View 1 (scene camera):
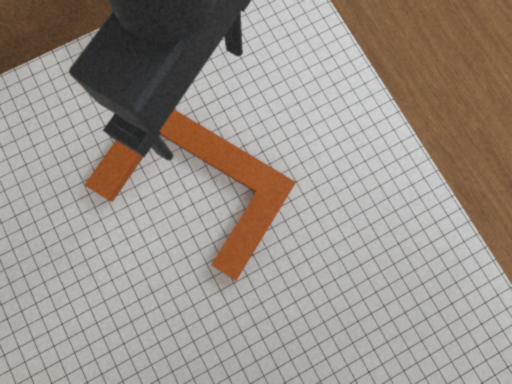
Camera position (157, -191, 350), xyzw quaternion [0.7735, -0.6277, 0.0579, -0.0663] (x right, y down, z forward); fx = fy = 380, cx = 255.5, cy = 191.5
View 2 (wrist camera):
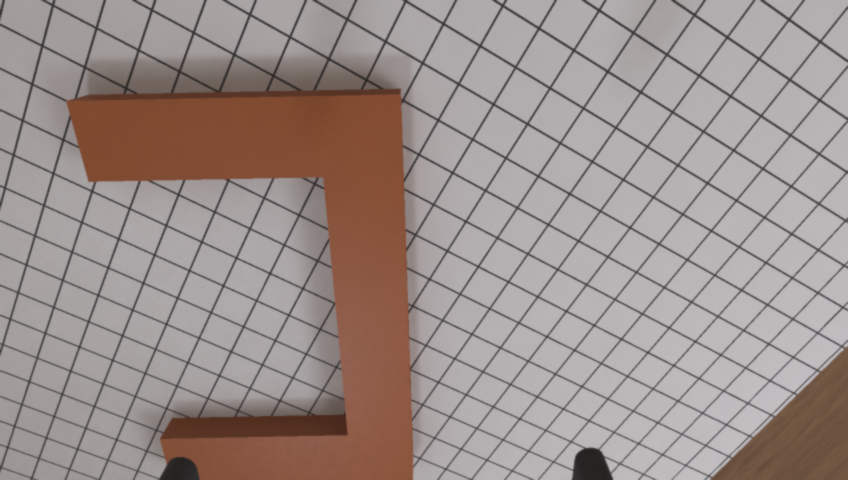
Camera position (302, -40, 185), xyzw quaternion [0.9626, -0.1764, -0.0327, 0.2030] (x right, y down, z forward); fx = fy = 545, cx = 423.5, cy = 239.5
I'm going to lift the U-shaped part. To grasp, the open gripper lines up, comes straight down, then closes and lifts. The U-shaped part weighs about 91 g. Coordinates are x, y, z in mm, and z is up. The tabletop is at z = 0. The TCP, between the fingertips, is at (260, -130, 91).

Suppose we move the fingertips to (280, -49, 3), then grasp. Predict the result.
The fingers miss it, and close on air.
